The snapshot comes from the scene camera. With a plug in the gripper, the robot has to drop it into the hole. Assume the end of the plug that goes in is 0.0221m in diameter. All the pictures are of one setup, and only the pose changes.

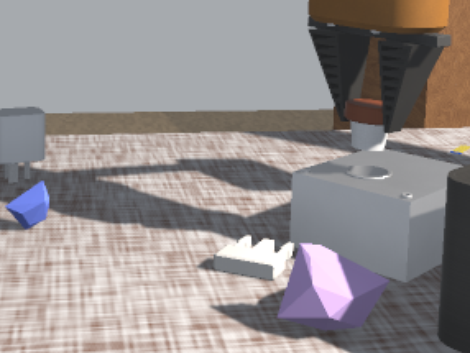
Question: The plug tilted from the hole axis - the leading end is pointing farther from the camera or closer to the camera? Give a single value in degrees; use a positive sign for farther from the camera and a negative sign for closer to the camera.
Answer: -2

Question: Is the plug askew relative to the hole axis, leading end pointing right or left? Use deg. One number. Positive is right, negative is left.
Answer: -4

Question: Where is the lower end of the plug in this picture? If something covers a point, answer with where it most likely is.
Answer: (367, 147)

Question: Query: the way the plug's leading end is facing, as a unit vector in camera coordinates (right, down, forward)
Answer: [-0.10, 0.99, 0.11]

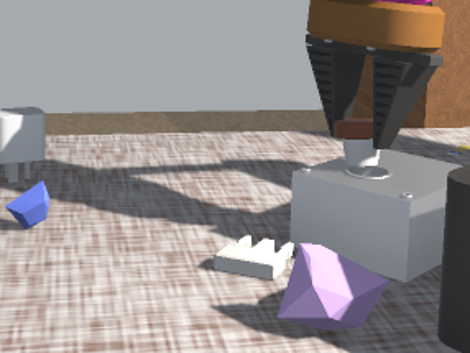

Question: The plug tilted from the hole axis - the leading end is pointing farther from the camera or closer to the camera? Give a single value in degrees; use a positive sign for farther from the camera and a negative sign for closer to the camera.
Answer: -8

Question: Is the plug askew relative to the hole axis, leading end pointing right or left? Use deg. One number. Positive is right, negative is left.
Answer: 4

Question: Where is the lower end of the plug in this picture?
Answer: (362, 164)

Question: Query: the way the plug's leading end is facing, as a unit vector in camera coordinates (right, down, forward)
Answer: [0.03, 1.00, 0.00]

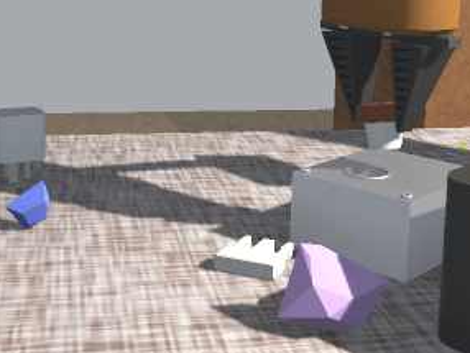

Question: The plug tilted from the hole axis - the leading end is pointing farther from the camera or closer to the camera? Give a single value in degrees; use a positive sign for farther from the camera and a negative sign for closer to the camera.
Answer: -7

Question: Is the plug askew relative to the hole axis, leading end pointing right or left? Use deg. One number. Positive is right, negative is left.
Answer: 6

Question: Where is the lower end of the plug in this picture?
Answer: (385, 147)

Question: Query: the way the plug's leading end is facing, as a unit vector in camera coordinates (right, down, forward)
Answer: [0.06, 1.00, 0.00]

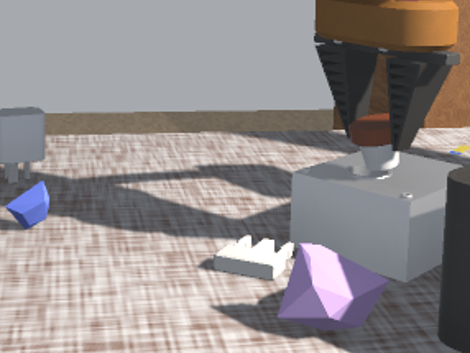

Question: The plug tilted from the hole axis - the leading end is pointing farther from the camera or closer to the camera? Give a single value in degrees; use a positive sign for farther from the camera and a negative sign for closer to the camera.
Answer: 5

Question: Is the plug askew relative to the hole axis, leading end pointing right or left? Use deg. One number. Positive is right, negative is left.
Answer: 11

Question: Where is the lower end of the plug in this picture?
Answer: (382, 164)

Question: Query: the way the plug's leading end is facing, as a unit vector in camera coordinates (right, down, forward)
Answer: [0.16, 0.96, 0.21]

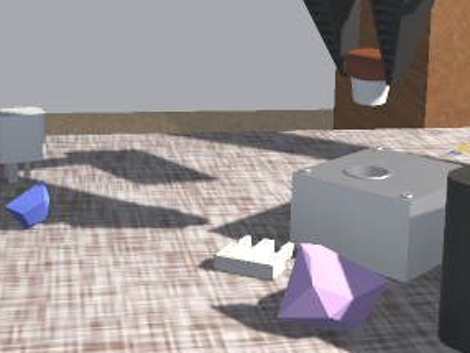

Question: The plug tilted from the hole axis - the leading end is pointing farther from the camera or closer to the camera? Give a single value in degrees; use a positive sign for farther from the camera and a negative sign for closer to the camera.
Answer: 9

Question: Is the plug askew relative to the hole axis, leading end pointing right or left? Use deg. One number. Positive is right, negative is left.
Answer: -1

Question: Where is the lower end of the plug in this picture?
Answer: (369, 99)

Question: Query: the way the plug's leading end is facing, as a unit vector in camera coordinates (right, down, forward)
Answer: [-0.03, 0.95, 0.30]

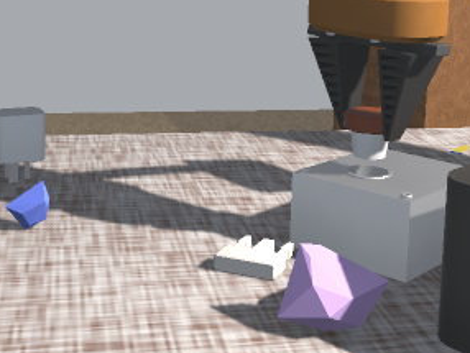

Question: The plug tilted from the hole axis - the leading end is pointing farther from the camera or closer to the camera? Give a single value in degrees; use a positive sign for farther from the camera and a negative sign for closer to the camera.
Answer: 0

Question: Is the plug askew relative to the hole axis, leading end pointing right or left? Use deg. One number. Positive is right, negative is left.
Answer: 0

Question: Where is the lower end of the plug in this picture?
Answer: (369, 155)

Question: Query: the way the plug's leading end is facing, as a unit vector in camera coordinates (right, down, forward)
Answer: [-0.04, 0.99, 0.14]
